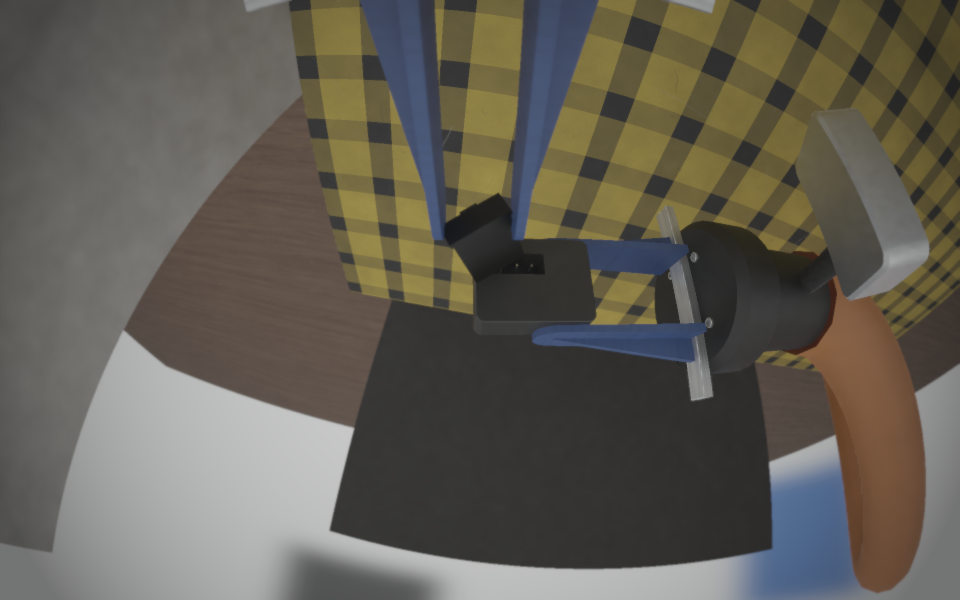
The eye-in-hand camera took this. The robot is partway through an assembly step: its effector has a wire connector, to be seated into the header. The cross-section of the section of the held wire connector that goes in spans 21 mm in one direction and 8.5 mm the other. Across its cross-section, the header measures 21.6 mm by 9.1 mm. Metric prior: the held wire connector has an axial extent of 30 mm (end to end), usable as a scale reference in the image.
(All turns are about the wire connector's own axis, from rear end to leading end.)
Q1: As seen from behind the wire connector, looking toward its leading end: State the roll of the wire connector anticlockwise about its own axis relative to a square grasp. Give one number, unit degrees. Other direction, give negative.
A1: +26.5
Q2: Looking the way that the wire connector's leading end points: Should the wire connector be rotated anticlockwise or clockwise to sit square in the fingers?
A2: clockwise
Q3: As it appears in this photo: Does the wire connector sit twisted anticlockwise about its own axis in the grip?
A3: yes
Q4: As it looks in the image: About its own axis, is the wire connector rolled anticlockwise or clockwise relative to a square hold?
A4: anticlockwise
